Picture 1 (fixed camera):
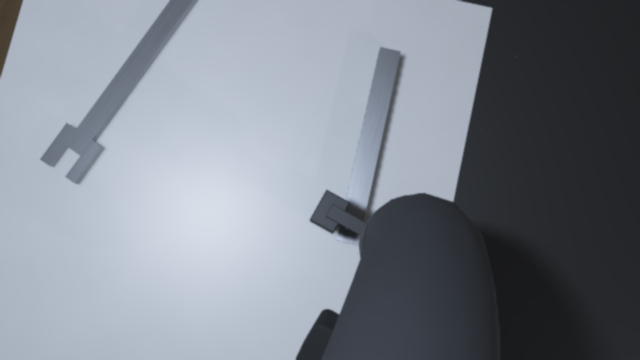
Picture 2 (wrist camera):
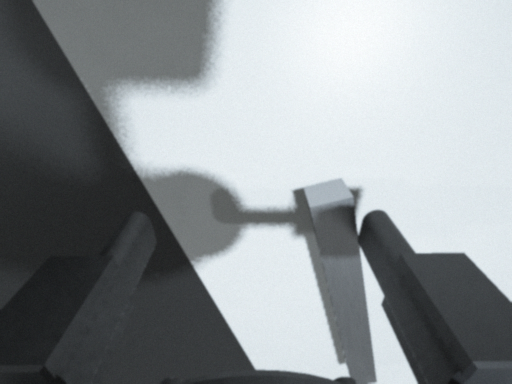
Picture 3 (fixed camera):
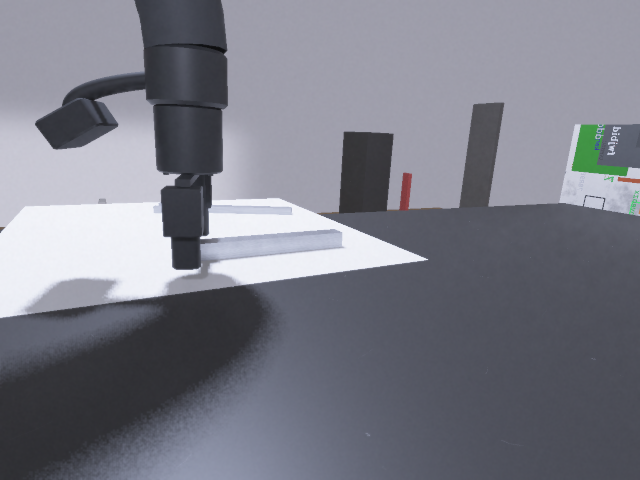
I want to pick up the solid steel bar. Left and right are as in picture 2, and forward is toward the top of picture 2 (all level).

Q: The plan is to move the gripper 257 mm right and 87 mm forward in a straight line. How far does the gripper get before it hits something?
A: All the way
